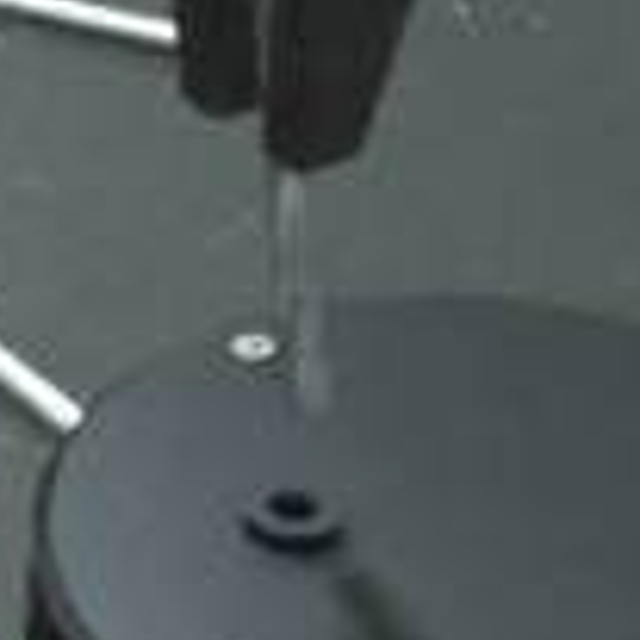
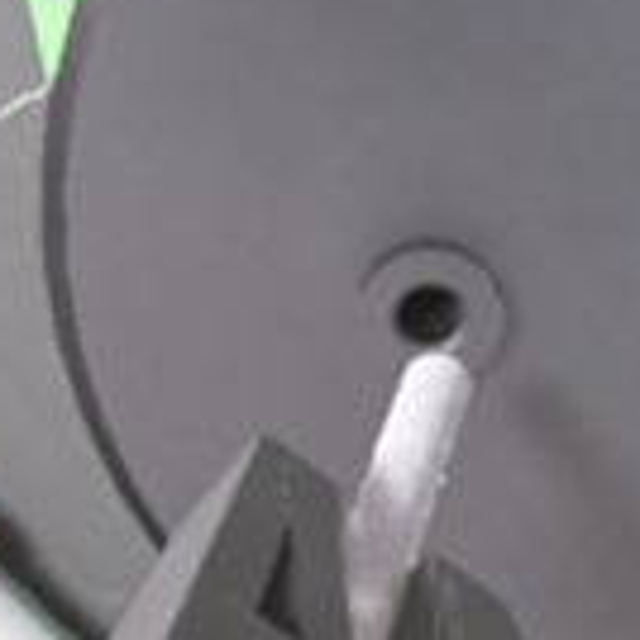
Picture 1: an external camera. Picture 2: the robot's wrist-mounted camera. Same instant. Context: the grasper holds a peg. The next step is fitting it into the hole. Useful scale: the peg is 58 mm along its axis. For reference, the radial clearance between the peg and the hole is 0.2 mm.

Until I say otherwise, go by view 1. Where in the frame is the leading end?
(305, 405)
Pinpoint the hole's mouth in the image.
(293, 505)
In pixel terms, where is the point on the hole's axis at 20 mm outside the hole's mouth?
(312, 330)
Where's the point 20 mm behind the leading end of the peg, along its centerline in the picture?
(292, 215)
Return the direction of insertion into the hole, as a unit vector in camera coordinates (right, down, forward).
[-0.02, 0.80, 0.60]
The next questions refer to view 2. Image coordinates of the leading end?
(437, 384)
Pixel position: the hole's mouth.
(429, 318)
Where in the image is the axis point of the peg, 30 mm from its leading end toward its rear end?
(366, 582)
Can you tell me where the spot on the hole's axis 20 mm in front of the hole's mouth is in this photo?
(441, 440)
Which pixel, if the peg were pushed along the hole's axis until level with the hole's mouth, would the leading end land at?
(431, 317)
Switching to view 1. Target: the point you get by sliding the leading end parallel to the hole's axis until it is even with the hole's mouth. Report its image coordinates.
(294, 505)
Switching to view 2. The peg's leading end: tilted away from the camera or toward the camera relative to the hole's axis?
Away
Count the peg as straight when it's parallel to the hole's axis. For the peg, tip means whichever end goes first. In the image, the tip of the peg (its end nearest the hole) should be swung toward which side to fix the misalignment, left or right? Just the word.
left
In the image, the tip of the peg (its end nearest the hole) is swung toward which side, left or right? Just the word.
right
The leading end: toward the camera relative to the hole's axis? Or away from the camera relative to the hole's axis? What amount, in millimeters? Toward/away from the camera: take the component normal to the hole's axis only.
Toward, 0.1 mm
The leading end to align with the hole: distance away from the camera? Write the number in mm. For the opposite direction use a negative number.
0.1
